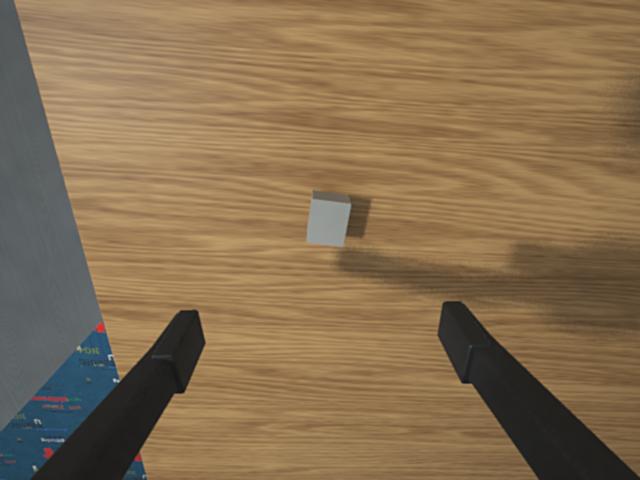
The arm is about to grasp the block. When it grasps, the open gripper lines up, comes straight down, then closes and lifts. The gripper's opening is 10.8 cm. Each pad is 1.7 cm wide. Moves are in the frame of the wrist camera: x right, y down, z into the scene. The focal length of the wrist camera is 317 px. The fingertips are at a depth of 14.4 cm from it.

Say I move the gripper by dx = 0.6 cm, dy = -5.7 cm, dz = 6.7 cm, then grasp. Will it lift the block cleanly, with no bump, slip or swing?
Yes.

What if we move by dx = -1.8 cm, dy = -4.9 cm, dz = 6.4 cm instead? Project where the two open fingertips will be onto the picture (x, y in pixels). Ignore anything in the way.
[211, 226] and [375, 220]

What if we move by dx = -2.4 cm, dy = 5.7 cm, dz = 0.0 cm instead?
[149, 452] and [386, 444]

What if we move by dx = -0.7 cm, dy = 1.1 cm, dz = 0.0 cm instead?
[186, 350] and [423, 342]

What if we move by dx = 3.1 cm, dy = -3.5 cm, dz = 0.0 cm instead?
[271, 249] and [507, 241]

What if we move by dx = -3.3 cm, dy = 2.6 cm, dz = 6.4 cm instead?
[188, 339] and [352, 333]

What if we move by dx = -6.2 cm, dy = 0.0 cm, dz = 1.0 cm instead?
[84, 321] and [305, 313]

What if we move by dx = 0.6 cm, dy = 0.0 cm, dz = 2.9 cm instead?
[233, 312] and [430, 305]

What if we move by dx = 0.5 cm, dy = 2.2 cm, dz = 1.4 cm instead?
[222, 364] and [438, 356]
